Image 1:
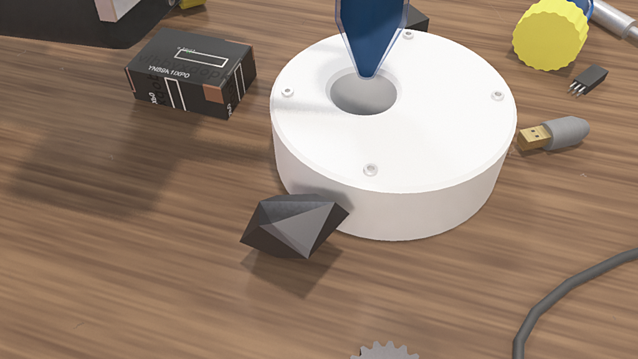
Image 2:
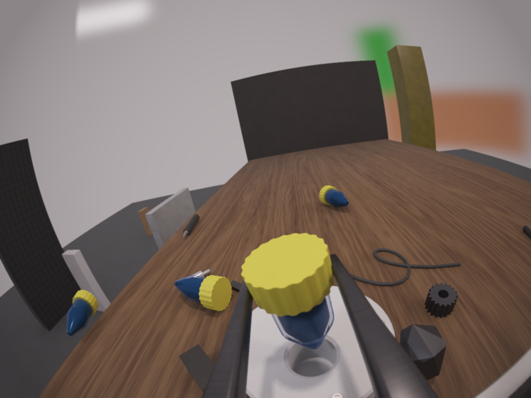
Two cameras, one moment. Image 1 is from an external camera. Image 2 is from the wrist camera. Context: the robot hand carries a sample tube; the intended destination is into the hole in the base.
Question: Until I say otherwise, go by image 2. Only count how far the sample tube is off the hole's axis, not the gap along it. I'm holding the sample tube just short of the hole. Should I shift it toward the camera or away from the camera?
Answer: I should shift it toward the camera.
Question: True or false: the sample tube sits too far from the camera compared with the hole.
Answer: True
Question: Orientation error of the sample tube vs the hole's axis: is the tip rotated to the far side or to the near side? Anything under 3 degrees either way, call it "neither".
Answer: neither
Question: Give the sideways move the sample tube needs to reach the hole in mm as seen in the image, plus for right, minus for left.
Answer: -2.4 mm
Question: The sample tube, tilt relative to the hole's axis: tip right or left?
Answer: right
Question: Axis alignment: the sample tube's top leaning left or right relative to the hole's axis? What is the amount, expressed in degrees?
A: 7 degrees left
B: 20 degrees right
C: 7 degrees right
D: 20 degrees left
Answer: A
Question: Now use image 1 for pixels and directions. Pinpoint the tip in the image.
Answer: (366, 75)
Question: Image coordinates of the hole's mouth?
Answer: (363, 89)
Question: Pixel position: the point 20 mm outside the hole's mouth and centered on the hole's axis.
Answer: (366, 50)
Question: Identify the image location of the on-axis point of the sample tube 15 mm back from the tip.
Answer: (368, 42)
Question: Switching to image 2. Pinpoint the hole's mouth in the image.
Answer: (311, 354)
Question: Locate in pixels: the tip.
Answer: (315, 344)
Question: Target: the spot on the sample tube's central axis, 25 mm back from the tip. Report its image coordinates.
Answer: (305, 319)
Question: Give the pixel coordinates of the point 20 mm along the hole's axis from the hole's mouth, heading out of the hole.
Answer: (309, 336)
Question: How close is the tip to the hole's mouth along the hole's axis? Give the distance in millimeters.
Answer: 9.4 mm
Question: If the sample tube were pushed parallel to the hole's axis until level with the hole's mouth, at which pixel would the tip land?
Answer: (315, 352)
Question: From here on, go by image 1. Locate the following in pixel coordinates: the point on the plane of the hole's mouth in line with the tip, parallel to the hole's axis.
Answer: (364, 93)
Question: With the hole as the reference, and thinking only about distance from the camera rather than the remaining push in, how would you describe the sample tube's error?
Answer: Closer to the camera than the target
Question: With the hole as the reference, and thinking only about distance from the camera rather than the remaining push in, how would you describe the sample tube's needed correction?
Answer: Further from the camera
